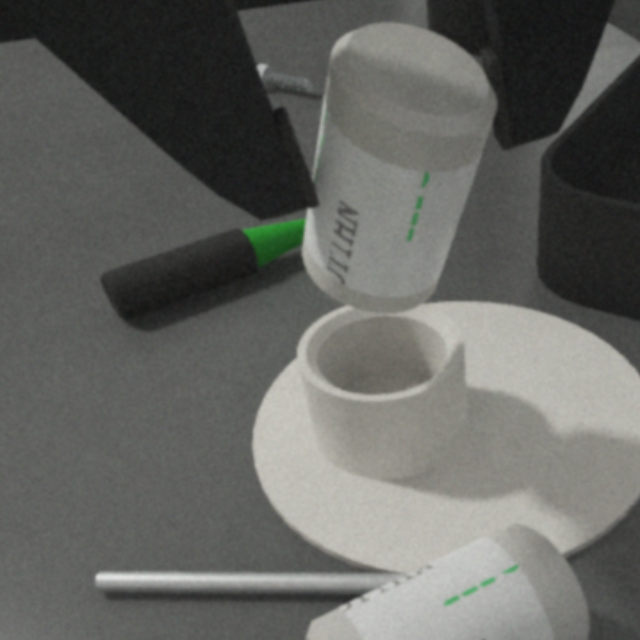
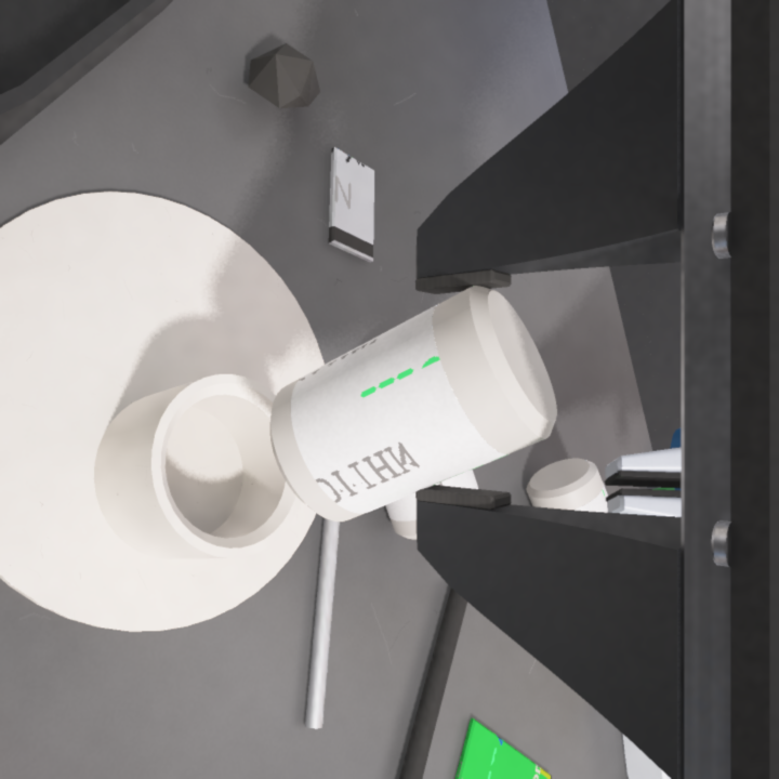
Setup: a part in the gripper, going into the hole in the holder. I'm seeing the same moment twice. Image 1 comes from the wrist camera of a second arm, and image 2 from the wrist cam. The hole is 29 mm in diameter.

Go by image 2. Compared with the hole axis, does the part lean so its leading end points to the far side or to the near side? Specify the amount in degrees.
near side, 16°
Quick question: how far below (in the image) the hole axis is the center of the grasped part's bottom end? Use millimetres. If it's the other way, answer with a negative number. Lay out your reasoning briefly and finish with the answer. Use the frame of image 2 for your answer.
Leading end at (312,454), hole at (236,464)
Gap along the axis ≈ 20.5 mm
Pushed straight in, it lands at (245,465)
Its miss has a component of 2.8 px toward the bottom of the picture
Scale that way ≈ 4.97 px/mm
Offset = 2.8 / 4.97 = 0.6 mm
Answer: 0.6
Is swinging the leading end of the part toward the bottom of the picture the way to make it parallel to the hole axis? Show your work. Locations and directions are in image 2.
Leading end at (312,454)
30 mm back along its center line: (452,388)
If it were straight, that would be at (439,434)
The difference has a component of 44.0 px toward the top of the picture
At about 6.23 px/mm, that's 44.0 / 6.23 = 7.1 mm
Its back end leans asin(7.1 / 30) = 14° that way, so its leading end points toward the bottom of the picture
Answer: no
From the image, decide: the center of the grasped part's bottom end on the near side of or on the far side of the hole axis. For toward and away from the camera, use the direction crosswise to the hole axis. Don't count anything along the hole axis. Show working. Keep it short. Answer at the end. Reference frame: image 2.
Image 2: leading end at (312,454), hole at (236,464)
Image 1: leading end at (370,269), hole at (381,346)
Let g be the gap along the axis, d the offset away from image 2's camera, and s the offset downward in image 2
s ≈ 0.6 mm
In image 2 it looks 13.7 mm out along the axis: 0.58 g + 0.81 d = 13.7
In image 1 it looks 15.2 mm out along the axis: 0.81 g - 0.59 d - 0.08 s = 15.2
Solving: g = 20.5 mm, d = 2.3 mm
Answer: far side
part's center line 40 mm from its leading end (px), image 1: (414,86)
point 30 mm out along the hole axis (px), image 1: (364,219)
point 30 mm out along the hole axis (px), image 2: (338,447)
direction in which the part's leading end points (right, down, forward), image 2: [-0.82, 0.40, 0.40]
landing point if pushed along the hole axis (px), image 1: (381,352)
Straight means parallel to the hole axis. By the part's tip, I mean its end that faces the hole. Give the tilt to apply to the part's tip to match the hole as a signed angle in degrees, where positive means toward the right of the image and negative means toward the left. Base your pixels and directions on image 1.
+16°
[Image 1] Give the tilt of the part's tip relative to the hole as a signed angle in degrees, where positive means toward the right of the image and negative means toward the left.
-16°
